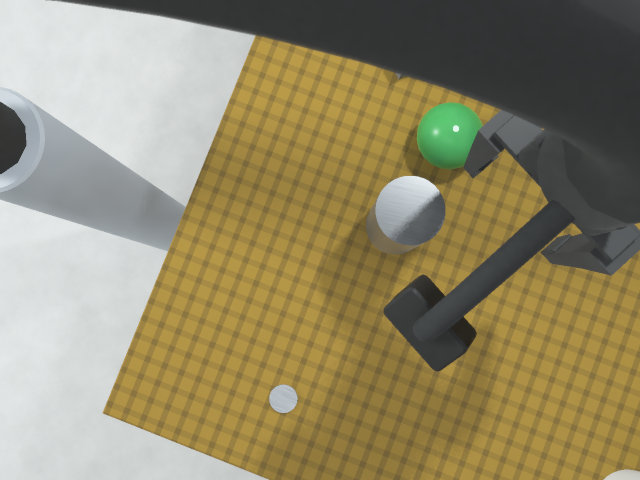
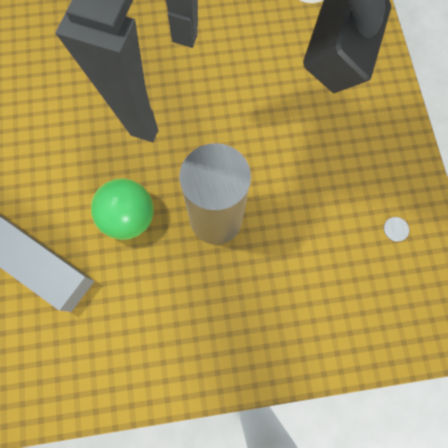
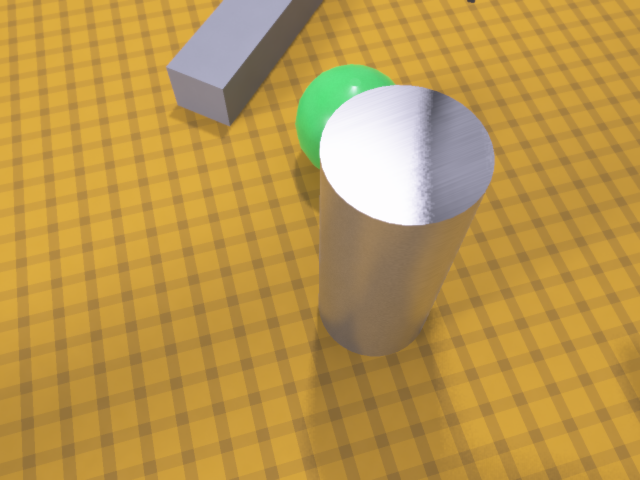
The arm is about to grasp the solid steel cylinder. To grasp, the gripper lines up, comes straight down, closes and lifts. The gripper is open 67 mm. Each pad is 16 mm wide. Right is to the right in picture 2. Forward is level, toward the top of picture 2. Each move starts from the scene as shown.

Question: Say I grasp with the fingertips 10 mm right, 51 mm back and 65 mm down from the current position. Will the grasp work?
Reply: No

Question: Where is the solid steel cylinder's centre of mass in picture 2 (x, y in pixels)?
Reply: (215, 201)

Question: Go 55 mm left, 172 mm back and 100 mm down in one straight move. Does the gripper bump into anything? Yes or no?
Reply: No

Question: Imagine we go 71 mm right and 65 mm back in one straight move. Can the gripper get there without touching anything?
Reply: Yes

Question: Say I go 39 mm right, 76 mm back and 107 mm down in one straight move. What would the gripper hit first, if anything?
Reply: The solid steel cylinder
